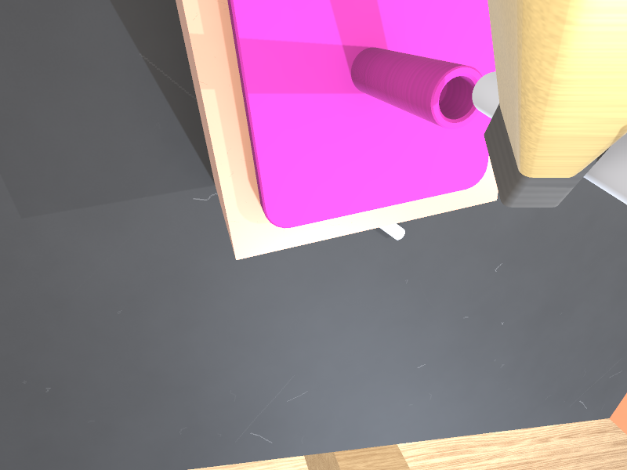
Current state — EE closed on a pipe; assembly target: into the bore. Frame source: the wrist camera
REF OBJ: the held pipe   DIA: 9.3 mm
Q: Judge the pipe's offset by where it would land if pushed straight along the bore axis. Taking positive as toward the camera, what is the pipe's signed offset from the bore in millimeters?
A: -1.9 mm
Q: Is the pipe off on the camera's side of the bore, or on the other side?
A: the other side
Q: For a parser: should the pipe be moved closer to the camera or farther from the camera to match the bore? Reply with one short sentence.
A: It should be moved closer to the camera.
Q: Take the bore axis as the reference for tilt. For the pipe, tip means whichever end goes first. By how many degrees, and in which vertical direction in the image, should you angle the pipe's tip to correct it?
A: 5° down
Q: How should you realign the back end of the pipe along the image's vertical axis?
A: Tilt it up
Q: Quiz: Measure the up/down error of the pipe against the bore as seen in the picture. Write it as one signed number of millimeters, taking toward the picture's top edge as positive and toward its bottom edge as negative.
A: +3.2 mm
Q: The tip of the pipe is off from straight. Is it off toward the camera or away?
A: away
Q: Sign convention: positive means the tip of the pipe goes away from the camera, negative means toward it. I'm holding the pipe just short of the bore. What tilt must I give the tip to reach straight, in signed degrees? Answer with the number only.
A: -16
